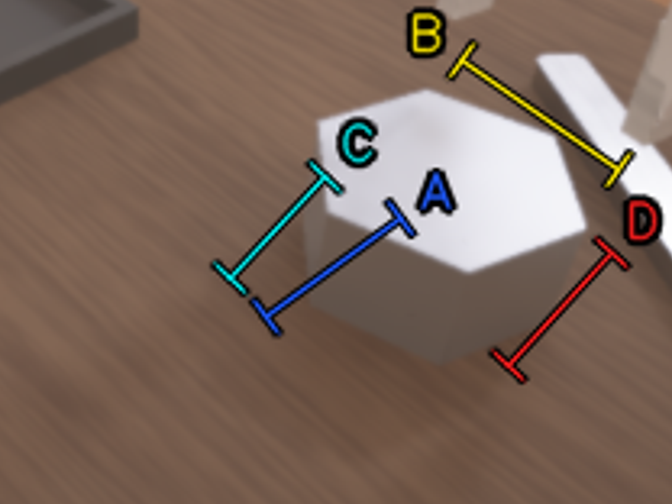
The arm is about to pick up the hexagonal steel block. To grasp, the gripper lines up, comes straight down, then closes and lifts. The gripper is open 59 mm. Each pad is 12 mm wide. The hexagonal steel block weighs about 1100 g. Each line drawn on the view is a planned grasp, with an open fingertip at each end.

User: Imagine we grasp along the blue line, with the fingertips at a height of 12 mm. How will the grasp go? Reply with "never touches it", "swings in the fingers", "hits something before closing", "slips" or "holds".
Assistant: hits something before closing
